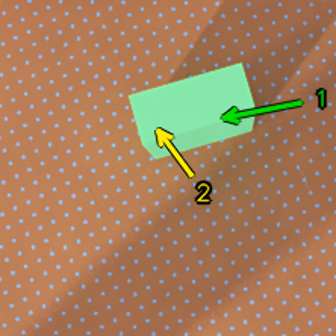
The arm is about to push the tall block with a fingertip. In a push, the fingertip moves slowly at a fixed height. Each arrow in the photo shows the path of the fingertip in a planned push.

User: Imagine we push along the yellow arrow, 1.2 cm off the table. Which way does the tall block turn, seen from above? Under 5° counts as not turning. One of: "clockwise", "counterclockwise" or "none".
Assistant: clockwise
